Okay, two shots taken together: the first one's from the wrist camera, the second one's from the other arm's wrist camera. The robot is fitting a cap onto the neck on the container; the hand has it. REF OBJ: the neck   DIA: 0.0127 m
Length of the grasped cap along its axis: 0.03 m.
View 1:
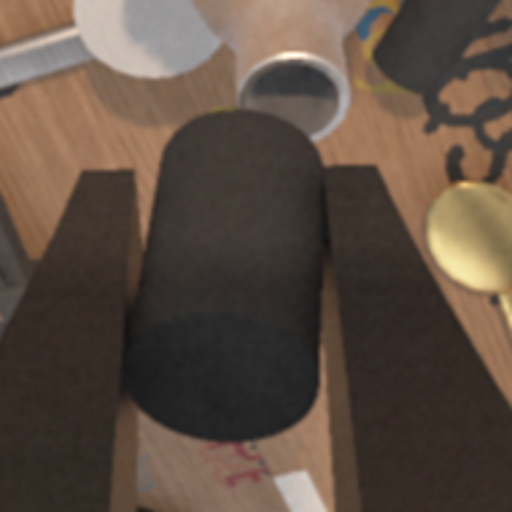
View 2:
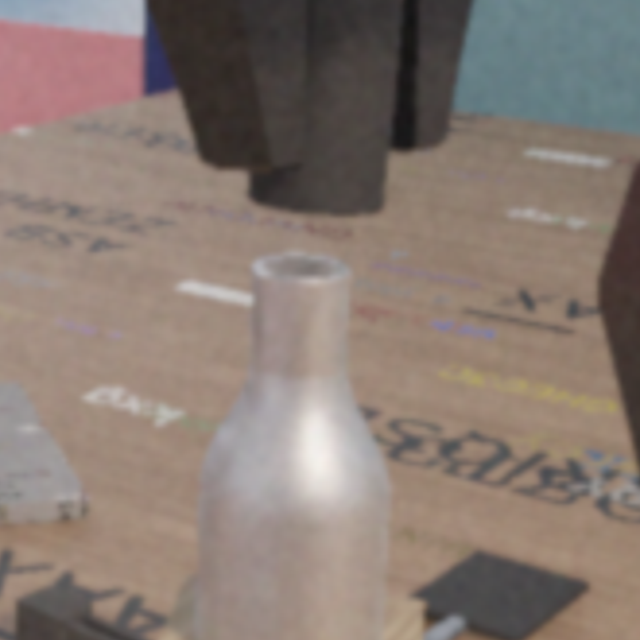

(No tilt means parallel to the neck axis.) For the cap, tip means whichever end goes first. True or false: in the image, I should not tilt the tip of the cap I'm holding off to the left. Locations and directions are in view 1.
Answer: False
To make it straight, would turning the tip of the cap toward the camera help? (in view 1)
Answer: No
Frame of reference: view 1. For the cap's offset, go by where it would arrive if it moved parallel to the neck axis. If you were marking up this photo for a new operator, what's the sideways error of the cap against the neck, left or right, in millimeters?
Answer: Left, 6.1 mm
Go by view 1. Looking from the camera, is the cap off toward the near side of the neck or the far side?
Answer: Far side
